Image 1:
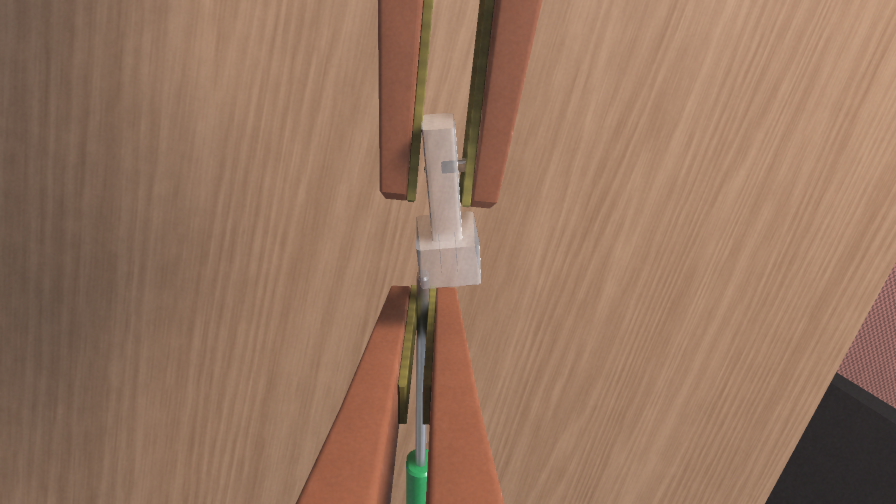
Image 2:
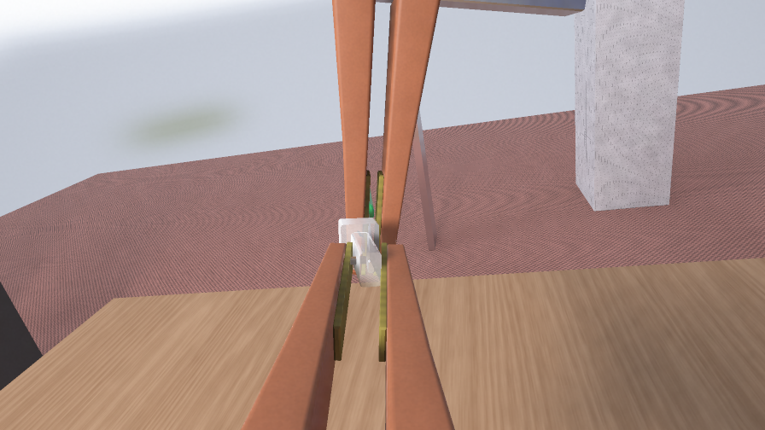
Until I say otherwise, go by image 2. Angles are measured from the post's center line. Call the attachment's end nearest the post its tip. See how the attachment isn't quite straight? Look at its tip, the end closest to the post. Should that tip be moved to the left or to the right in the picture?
Right

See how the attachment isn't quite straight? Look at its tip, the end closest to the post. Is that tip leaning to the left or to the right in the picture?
Left

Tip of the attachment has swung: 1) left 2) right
1

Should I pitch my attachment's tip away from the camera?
No.

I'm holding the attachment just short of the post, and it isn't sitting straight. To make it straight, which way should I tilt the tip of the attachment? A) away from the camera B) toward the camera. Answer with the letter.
B

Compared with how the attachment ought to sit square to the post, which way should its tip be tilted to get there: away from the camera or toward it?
Toward it

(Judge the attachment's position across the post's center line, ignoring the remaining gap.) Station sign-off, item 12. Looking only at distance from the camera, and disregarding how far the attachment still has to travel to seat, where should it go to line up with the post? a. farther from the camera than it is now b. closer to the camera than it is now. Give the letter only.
a

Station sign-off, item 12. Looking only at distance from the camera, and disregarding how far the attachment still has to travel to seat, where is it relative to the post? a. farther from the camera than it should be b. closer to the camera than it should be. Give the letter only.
b

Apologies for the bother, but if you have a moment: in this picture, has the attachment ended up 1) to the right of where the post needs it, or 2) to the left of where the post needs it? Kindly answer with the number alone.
2

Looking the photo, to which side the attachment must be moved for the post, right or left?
Right

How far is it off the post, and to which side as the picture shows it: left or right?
4.1 mm to the left
